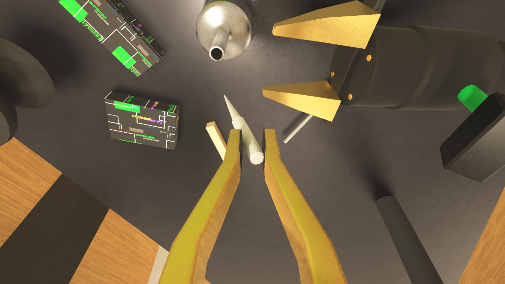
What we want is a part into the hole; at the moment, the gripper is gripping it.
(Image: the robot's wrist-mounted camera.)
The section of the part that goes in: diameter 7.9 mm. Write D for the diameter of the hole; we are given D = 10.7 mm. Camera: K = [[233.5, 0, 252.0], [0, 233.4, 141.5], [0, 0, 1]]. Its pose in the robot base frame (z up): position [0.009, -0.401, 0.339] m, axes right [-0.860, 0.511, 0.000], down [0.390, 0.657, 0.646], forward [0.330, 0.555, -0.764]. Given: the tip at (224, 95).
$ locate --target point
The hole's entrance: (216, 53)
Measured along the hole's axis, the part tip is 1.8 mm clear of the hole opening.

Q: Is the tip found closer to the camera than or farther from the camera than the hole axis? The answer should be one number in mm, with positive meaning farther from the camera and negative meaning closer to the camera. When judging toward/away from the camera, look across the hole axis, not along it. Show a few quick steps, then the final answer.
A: Tip at (224, 95), hole at (216, 53)
Gap along the axis ≈ 1.8 mm
Pushed straight in, it lands at (224, 94)
Its miss has a component of 36.8 px farther from the camera
Scale that way ≈ 0.97 px/mm
Offset = 36.8 / 0.97 = 37.9 mm
=> +37.9

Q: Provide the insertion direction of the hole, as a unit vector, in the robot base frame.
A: [0.00, 0.00, -1.00]

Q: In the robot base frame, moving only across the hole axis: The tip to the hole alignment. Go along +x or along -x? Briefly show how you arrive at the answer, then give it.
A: Move right ≈ -16.2 mm, along [-0.67, 0.75, 0.00]
Move farther from the camera ≈ -38.0 mm, along [0.75, 0.67, 0.00]
x: -16.2 × -0.67 + -38.0 × 0.75 = -17.6 mm
=> -x

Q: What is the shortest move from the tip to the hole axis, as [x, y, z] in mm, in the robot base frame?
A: [-17.6, -37.4, 0.0]

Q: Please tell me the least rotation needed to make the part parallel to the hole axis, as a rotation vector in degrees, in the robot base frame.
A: [4, 18, 0]

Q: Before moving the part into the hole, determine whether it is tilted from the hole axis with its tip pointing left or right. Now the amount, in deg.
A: 15 degrees left

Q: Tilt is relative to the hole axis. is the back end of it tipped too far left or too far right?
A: right

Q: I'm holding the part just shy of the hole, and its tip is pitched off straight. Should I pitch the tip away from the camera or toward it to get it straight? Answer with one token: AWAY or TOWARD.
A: TOWARD
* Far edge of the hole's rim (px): (215, 59)
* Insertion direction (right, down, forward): [0.00, -0.65, 0.76]
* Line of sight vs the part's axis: 25 degrees
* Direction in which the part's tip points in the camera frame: [-0.30, -0.54, 0.79]
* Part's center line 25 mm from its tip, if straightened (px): (222, 108)
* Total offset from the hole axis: 41.4 mm
